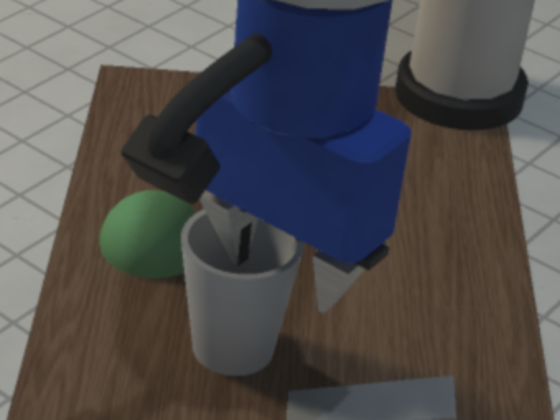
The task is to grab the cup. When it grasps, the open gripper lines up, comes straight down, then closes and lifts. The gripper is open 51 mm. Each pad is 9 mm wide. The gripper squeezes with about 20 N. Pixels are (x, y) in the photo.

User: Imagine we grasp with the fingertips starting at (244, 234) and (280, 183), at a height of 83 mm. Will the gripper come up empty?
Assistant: Yes
